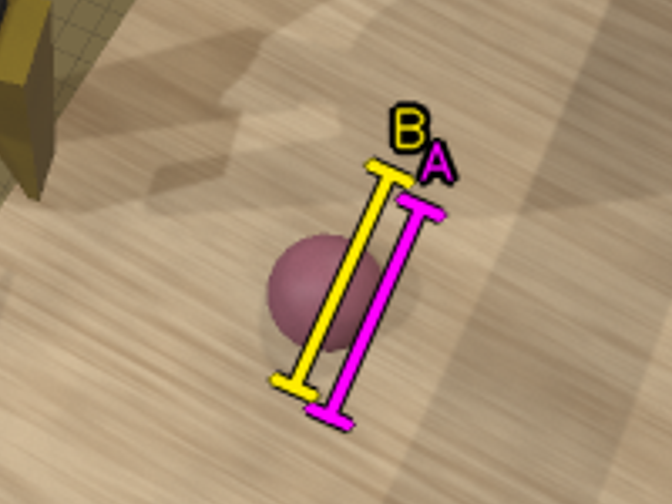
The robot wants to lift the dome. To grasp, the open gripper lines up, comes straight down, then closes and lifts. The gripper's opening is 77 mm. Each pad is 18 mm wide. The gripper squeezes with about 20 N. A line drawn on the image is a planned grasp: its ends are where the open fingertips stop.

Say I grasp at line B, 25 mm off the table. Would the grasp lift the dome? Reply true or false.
false
